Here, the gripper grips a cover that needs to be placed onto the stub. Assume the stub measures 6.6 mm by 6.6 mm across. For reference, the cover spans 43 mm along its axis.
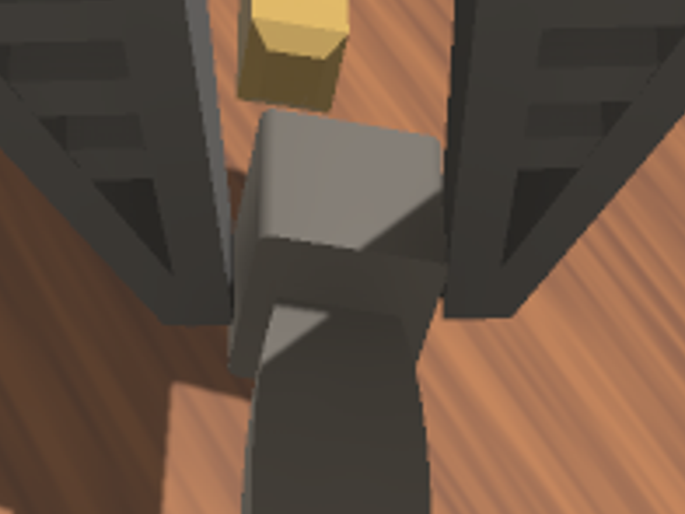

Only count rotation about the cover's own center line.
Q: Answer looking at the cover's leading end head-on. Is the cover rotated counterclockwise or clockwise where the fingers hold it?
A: Counterclockwise
